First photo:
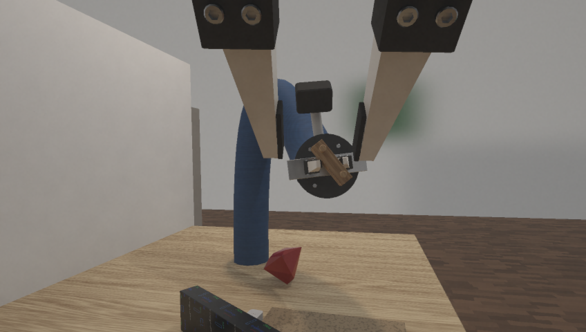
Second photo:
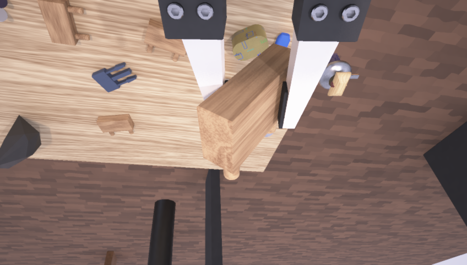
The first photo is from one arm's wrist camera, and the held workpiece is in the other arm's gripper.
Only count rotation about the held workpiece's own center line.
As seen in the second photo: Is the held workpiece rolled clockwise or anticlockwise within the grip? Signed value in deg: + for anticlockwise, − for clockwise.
-32
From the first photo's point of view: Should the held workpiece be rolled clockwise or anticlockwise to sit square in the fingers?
clockwise
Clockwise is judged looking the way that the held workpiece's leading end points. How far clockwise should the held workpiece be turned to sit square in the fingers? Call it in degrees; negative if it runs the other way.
-32
